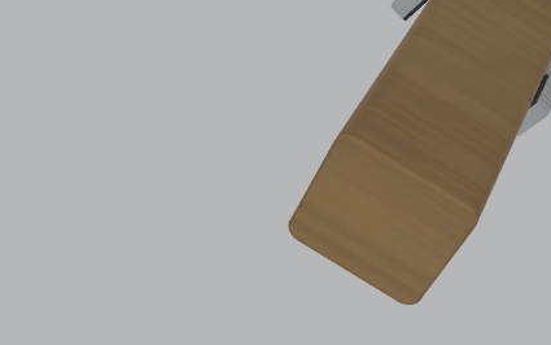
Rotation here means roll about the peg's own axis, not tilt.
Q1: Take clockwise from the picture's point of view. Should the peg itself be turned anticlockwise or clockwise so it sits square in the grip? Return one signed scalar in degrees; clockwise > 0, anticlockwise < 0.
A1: 16

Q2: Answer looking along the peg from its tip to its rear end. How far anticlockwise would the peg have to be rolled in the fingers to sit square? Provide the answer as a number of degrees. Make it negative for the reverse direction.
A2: -16

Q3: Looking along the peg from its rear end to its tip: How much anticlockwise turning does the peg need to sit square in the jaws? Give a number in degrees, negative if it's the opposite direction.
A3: 16

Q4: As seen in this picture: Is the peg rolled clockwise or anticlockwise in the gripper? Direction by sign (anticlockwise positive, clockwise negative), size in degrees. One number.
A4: 16
